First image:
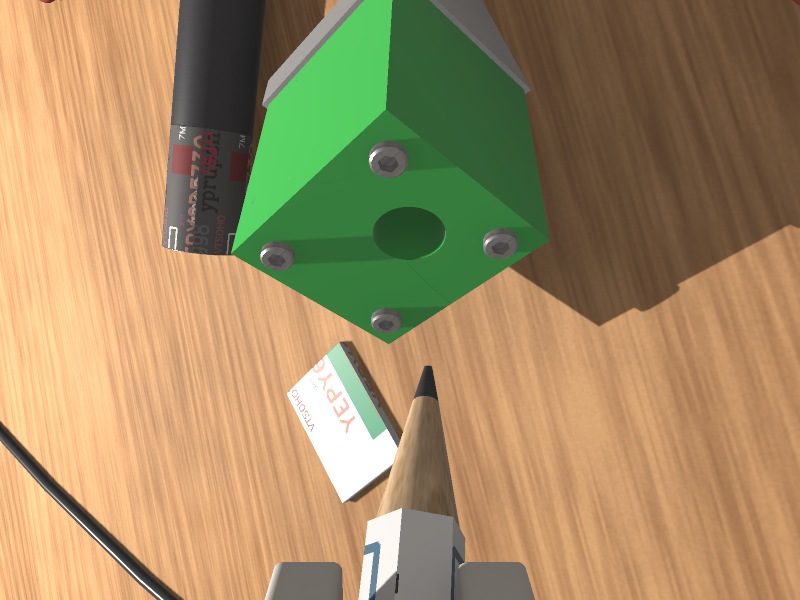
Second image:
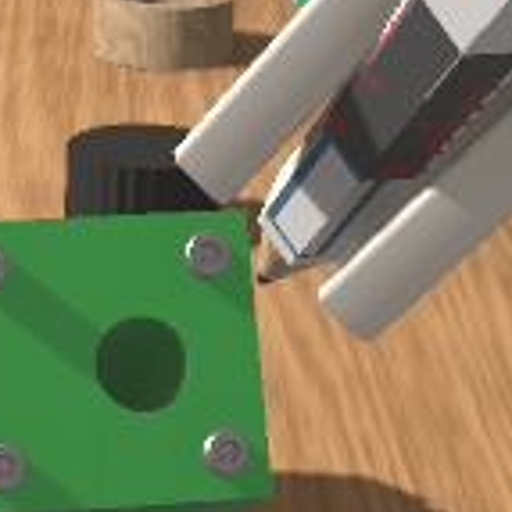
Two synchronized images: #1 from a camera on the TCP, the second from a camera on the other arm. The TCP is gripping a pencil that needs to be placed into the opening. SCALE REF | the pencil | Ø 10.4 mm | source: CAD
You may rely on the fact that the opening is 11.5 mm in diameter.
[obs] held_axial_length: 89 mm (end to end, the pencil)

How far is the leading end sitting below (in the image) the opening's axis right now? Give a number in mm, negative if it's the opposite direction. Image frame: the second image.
-2.7
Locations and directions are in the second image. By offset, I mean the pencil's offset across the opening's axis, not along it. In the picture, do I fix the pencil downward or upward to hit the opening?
Fix it downward in the picture.
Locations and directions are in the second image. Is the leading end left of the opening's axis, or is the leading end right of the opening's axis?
right
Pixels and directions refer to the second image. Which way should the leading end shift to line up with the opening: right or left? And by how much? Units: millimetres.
left, 6.0 mm
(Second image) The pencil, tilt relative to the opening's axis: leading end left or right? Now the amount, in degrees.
right, 3°
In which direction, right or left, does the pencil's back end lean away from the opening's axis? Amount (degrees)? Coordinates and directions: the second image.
left, 3°
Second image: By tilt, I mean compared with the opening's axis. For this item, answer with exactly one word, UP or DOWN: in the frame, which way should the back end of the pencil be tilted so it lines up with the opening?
DOWN
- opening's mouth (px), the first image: [409, 234]
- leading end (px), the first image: [428, 367]
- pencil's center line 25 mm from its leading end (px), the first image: [413, 573]
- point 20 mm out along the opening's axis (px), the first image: [407, 334]
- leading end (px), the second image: [261, 280]
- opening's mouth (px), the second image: [142, 364]
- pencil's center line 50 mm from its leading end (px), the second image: [404, 101]
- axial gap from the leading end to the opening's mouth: 29.9 mm
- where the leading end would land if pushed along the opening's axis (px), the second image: [191, 342]
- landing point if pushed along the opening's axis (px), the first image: [427, 205]
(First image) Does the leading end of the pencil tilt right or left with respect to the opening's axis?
right
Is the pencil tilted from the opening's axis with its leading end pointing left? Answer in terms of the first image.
no
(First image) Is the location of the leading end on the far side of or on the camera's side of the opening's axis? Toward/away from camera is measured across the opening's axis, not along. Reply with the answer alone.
camera's side
